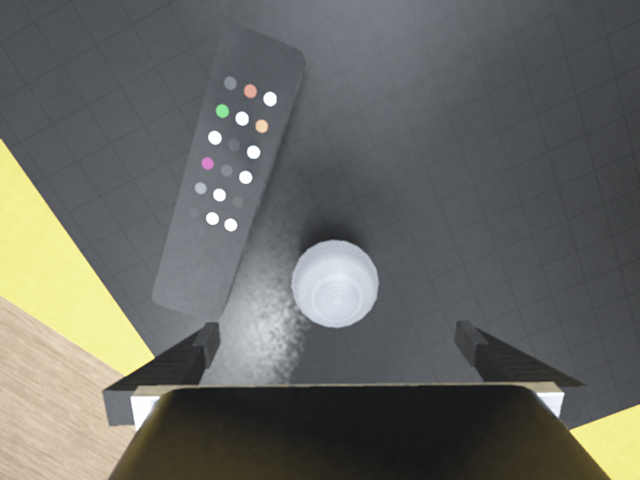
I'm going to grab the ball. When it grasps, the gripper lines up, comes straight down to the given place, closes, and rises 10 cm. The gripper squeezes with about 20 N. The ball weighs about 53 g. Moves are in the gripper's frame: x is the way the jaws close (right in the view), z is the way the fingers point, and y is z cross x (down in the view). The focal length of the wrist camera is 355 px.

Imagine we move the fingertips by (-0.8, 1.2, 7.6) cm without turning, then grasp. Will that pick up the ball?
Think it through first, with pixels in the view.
Open fingertips: (239, 288) and (397, 287)
Their height above the table: 2.5 cm
Way in: clear.
The fingers overlap it by 3.1 cm from their tips.
Width at the pads: 5.4 cm
Once gripped, the pads press on it head-on.
Weight: about 53 g
Center of mass: (334, 283), 0.5 cm horizontally from the middle of where it's gripped
The pads can hold that.
Answer: Yes.

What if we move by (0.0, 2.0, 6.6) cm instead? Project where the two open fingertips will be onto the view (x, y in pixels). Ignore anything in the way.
(249, 306) and (412, 305)

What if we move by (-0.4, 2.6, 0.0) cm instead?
(215, 383) and (439, 381)

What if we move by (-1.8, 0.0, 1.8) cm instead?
(191, 313) and (403, 312)

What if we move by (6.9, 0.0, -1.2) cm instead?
(380, 346) and (630, 344)

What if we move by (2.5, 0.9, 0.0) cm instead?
(277, 351) and (507, 349)

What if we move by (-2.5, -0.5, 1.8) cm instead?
(176, 305) and (390, 304)

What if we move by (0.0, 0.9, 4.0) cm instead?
(240, 309) and (426, 308)

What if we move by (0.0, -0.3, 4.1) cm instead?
(238, 289) and (427, 288)
